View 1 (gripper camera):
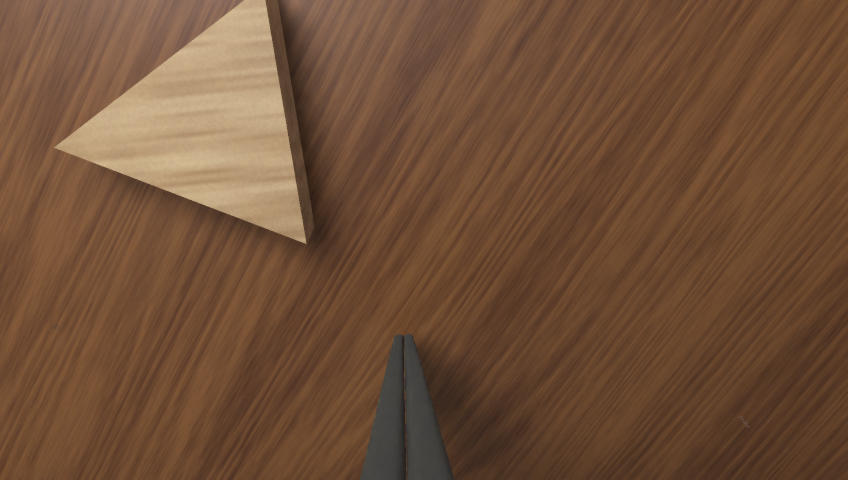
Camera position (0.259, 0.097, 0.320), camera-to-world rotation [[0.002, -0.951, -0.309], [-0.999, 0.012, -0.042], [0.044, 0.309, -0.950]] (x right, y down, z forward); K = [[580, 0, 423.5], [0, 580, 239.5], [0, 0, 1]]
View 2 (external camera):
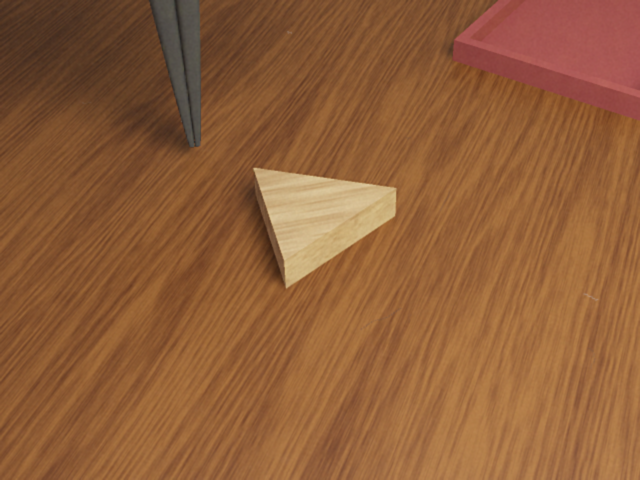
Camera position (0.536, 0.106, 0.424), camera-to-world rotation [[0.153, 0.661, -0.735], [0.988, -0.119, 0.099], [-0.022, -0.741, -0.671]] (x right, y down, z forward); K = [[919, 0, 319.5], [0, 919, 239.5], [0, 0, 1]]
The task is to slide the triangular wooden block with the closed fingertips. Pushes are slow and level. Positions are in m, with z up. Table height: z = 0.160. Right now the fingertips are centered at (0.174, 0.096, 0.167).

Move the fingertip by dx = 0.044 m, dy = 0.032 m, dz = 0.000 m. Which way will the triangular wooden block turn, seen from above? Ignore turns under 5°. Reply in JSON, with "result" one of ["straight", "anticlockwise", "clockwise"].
{"result": "straight"}
